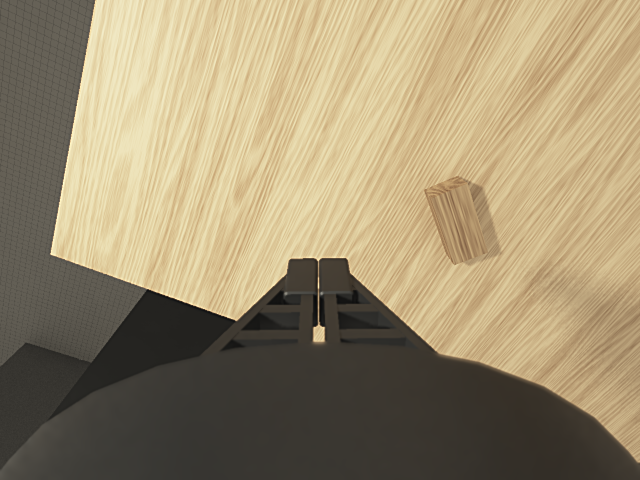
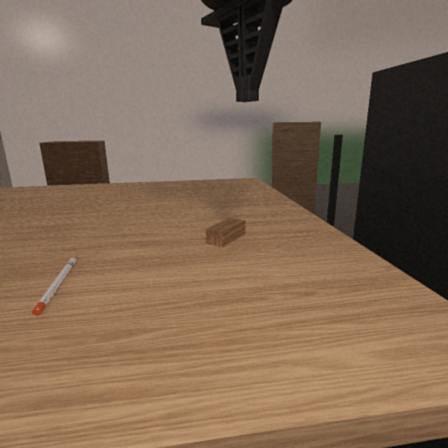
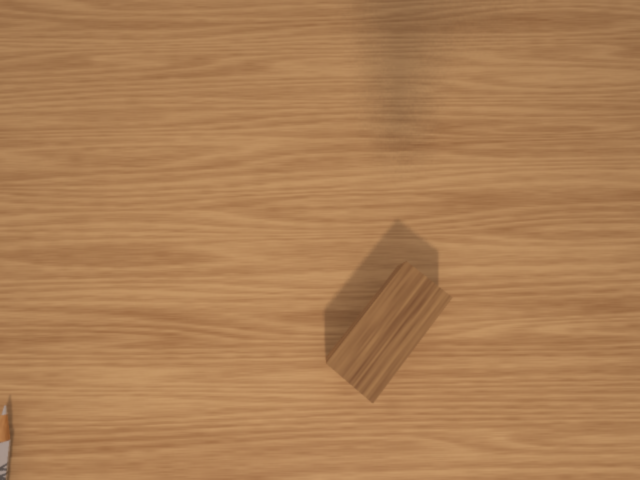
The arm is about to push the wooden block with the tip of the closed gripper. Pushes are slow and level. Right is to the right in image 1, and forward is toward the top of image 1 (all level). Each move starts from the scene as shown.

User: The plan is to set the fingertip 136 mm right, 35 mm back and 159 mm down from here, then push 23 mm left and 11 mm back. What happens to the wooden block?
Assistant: It slides along with almost no turn.

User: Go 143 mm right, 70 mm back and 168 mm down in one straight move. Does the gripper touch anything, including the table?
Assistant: Yes
